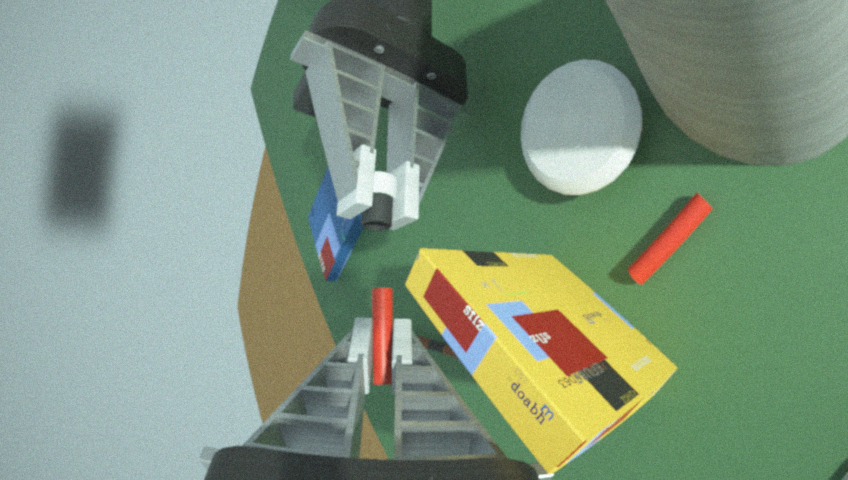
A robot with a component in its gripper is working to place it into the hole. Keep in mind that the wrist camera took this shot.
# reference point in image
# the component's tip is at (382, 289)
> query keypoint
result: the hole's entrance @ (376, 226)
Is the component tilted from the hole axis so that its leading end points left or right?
Left
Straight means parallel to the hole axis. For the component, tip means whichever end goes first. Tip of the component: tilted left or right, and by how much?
Left by 2°
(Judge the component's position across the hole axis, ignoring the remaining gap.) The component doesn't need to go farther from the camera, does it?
No, it doesn't.
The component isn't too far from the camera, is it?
Yes, it is.
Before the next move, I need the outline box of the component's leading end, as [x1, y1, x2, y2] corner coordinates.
[372, 287, 392, 290]
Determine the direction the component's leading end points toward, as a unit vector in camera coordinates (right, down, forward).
[-0.03, -0.96, 0.28]
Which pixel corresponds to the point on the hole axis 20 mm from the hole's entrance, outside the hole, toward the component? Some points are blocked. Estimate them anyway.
(374, 268)
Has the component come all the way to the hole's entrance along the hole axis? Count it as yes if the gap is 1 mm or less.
No
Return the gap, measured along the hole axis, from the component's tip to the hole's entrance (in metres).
0.0268 m
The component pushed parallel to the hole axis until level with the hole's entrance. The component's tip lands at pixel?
(384, 235)
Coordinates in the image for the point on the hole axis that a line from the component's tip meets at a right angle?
(373, 283)
